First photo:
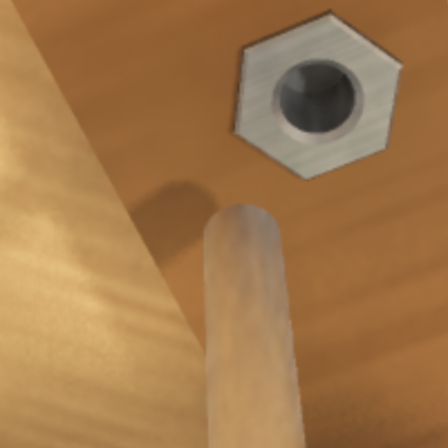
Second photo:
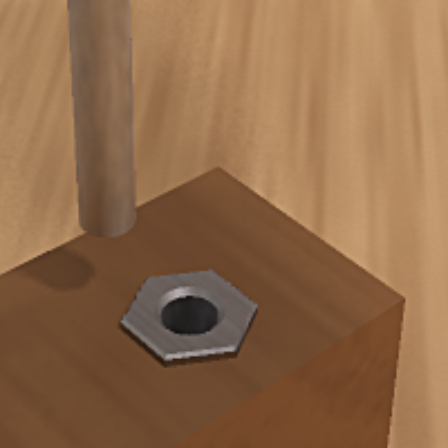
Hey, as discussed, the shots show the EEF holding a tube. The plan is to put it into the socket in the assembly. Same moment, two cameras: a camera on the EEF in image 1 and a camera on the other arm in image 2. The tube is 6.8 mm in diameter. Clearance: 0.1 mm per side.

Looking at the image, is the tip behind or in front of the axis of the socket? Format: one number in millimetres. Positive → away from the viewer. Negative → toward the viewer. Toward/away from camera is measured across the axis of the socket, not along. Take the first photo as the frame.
8
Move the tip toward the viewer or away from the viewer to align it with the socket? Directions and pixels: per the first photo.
toward
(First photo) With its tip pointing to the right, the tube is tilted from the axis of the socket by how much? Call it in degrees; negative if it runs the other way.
-1.5
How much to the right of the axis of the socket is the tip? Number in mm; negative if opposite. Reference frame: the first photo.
-8
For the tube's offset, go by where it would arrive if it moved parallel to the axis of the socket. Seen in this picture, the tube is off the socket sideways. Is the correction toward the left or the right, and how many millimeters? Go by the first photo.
Toward the right, 8 mm
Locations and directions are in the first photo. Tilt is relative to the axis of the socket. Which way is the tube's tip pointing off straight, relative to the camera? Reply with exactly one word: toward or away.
toward
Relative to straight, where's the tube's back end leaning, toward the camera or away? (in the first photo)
It's leaning away from the camera.
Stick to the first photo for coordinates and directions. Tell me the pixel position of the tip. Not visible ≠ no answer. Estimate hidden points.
[241, 237]
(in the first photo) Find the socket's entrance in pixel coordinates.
[317, 102]
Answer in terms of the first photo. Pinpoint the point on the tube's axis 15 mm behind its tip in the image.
[248, 335]
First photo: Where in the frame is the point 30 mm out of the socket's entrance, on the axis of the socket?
[341, 267]
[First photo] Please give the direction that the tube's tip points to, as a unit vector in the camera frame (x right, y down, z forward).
[-0.05, -0.51, 0.86]
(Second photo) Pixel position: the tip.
[107, 218]
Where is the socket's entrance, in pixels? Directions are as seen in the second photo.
[189, 310]
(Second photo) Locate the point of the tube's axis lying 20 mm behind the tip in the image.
[102, 82]
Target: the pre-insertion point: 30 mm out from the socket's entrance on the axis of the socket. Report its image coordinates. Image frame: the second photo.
[195, 104]
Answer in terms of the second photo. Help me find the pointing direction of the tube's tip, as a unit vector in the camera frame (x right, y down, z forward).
[-0.04, 0.86, 0.51]
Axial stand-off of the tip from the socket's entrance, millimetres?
10 mm
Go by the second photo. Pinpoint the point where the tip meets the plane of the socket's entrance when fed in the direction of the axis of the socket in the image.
[107, 286]
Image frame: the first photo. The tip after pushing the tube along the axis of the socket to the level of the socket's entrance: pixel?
[240, 184]
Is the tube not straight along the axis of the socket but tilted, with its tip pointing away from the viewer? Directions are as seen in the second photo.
yes
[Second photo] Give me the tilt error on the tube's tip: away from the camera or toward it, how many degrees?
Away from the camera, 2.1°
